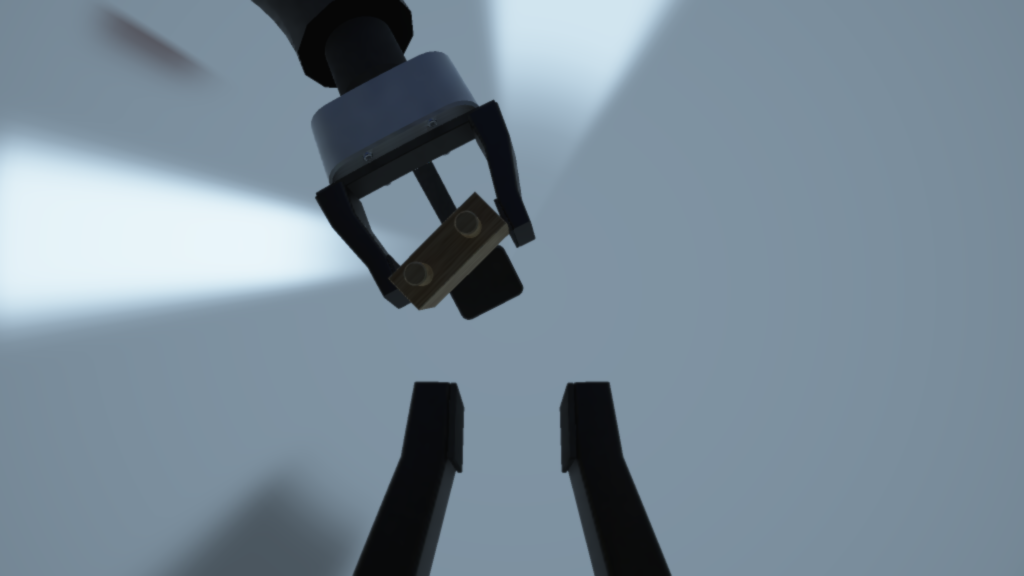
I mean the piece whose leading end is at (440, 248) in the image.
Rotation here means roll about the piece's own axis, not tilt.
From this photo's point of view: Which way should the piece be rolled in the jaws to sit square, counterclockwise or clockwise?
Clockwise
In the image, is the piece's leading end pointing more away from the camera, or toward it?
Toward
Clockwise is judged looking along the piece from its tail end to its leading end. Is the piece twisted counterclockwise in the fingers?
No
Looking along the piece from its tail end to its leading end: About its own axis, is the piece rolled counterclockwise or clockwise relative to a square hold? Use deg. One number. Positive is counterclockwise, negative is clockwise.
-17
